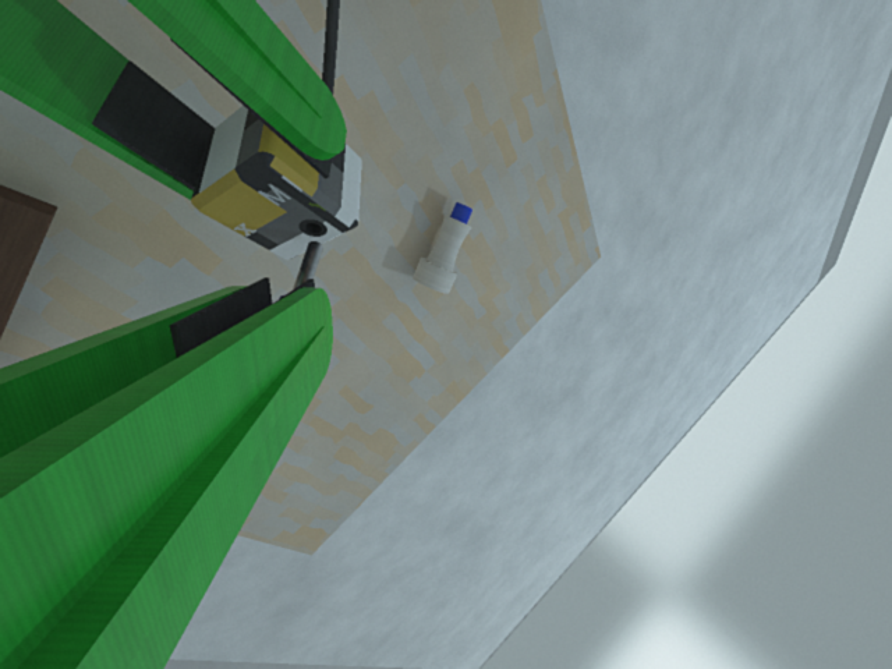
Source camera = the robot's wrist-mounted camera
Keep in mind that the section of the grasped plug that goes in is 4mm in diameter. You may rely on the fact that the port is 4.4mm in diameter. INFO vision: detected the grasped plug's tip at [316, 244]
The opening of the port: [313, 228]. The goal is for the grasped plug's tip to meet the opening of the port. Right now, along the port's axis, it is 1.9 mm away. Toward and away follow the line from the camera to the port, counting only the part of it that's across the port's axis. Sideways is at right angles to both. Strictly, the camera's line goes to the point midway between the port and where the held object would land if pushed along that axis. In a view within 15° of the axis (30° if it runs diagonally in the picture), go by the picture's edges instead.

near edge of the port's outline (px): [313, 223]
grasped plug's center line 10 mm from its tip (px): [305, 276]
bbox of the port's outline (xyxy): [304, 222, 322, 233]
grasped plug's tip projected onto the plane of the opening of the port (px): [317, 238]
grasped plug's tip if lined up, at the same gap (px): [312, 234]

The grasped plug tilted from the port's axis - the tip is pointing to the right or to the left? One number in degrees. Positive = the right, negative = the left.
+10

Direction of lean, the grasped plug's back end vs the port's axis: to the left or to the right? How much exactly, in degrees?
10° left

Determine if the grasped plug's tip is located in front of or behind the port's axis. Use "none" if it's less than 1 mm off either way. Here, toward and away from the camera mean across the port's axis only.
behind
